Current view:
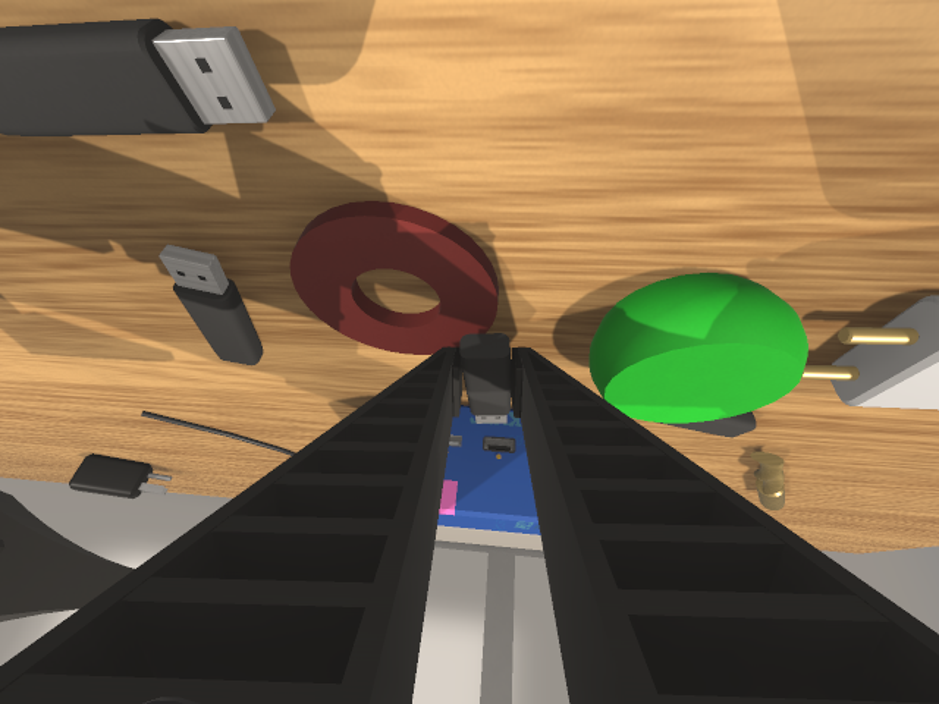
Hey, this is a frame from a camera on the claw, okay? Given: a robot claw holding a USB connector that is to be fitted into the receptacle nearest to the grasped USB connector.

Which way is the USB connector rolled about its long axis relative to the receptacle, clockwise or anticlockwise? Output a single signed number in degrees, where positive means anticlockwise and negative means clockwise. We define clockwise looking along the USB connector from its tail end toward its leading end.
+4

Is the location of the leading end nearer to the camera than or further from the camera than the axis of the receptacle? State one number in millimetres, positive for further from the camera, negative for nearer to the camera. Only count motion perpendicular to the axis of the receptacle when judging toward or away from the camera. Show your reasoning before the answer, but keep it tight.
Leading end at (491, 418), receptacle at (499, 444)
Gap along the axis ≈ 14.7 mm
Pushed straight in, it lands at (490, 431)
Its miss has a component of 11.9 px further from the camera
Scale that way ≈ 2.26 px/mm
Offset = 11.9 / 2.26 = 5.3 mm
Answer: +5.3

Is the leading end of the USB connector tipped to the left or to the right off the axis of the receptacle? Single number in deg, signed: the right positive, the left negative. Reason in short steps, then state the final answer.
Leading end at (491, 418)
50 mm back along its center line: (485, 349)
If it were straight, that would be at (495, 350)
The difference has a component of 11.1 px to the left
At about 3.5 px/mm, that's 11.1 / 3.5 = 3.2 mm
Its tail end leans asin(3.2 / 50) = 4° that way, so its leading end points to the right
Answer: +4

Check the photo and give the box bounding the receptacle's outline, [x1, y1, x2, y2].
[484, 437, 514, 451]

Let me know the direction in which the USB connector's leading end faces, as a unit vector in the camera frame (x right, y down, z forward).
[0.08, 0.55, 0.83]

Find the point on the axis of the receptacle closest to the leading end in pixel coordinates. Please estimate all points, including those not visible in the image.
(500, 432)
